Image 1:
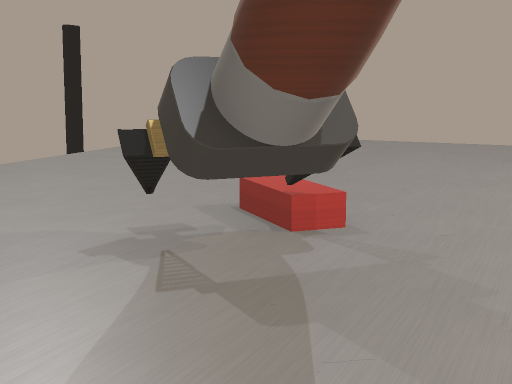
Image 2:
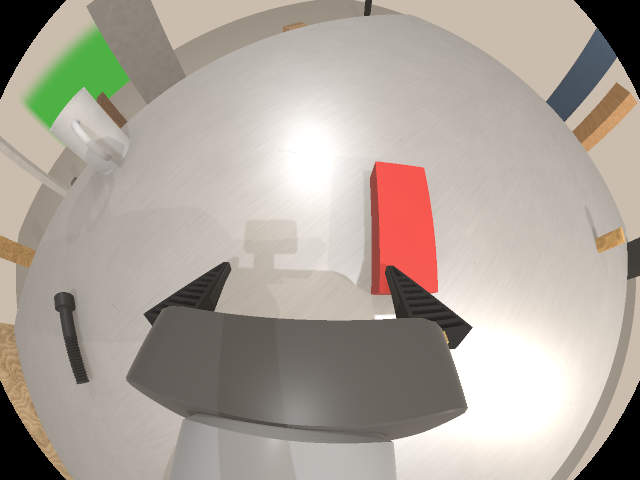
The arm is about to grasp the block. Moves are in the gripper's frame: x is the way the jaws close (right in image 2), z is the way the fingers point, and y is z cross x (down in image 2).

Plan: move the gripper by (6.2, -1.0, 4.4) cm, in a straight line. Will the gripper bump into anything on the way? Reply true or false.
true

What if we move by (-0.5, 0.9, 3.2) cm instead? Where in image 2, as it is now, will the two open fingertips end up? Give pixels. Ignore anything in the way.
(242, 246) and (366, 248)

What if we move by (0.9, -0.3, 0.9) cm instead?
(248, 252) and (397, 254)

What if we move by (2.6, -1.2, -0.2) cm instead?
(270, 252) and (434, 253)

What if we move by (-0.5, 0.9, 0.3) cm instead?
(228, 273) and (373, 278)

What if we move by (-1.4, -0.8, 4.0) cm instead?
(229, 220) and (353, 221)

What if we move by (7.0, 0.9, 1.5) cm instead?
(351, 265) and (468, 263)

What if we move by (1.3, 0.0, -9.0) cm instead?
(195, 436) and (462, 436)
